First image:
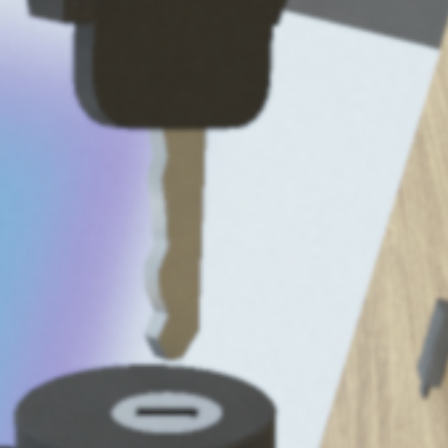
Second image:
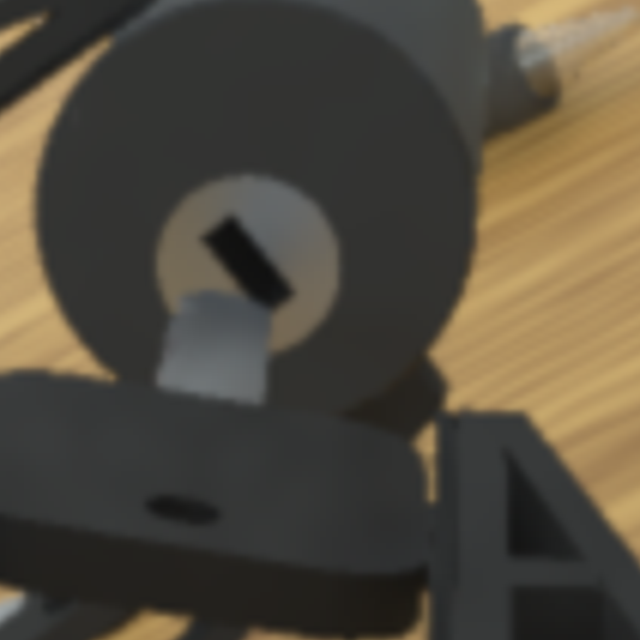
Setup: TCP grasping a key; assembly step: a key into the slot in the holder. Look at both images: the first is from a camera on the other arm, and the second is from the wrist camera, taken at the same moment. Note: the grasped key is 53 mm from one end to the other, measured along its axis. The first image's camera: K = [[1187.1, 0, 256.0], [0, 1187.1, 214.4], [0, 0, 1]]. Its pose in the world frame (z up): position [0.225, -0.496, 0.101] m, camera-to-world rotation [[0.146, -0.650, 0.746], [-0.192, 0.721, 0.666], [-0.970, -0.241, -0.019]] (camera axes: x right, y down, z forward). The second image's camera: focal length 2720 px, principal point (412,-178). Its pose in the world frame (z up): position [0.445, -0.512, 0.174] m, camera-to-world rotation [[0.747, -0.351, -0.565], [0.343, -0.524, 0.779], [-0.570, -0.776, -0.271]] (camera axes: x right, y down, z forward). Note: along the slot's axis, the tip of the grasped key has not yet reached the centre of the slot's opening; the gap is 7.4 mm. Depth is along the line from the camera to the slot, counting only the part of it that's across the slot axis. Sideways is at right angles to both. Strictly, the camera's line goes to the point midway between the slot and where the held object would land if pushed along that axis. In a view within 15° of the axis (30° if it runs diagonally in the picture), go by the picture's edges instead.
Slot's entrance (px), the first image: (167,412)
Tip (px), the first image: (168,358)
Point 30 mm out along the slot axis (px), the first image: (170,165)
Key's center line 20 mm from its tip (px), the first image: (173,189)
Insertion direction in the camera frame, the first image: [-0.03, 0.98, 0.20]
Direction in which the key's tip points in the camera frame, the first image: [-0.04, 0.99, 0.12]
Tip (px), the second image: (219,310)
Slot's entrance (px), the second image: (248,265)
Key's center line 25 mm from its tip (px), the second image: (200,415)
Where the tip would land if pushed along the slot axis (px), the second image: (231,281)
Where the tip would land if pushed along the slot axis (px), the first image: (167,417)

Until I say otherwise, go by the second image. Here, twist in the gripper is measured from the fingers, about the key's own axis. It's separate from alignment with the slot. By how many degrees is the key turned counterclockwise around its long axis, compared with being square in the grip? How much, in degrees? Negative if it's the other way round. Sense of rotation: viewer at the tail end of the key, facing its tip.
-9

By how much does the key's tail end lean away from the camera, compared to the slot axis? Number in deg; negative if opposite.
-3

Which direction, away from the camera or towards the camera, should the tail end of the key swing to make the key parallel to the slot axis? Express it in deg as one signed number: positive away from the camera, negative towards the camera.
3

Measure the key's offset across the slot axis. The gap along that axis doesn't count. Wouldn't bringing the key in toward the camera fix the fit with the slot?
Yes

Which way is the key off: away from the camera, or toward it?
away

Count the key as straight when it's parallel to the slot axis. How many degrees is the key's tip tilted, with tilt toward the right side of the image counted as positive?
-3°

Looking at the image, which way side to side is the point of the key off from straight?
Left

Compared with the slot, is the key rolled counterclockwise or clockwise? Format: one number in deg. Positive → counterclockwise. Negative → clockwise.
42

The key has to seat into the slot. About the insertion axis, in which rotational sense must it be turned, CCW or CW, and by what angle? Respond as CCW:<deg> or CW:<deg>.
CW:42
